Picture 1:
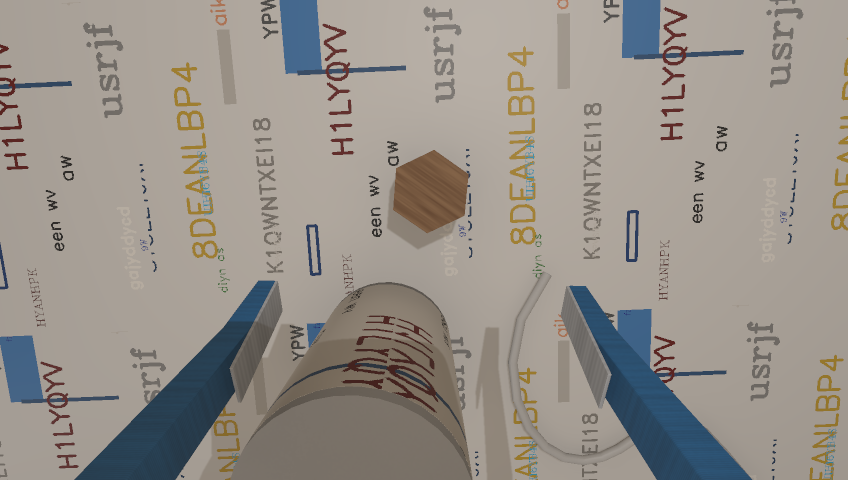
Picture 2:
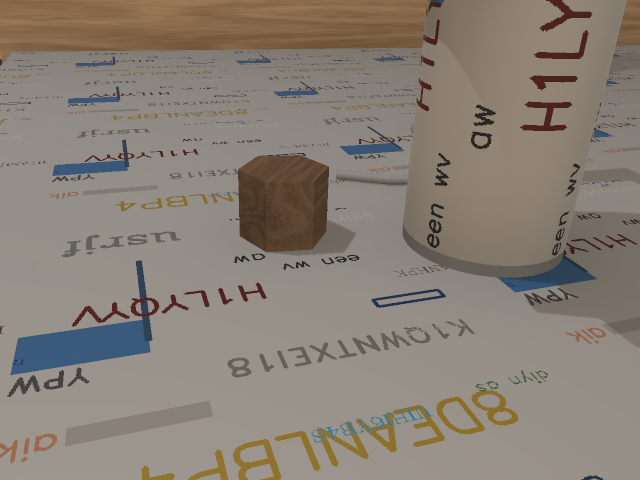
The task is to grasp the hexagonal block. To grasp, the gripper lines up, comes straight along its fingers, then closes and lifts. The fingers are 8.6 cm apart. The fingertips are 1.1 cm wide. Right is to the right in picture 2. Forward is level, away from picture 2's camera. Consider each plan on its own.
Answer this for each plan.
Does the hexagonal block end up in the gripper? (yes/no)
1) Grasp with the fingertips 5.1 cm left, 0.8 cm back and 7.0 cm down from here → no
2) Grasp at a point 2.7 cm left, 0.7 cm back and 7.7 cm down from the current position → yes
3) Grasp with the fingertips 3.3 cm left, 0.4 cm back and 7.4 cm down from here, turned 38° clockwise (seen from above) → yes
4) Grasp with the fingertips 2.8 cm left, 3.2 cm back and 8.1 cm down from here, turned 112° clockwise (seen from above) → no
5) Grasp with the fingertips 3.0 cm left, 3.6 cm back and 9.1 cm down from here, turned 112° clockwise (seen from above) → no
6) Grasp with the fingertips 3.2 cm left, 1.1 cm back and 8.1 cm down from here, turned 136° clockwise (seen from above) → yes
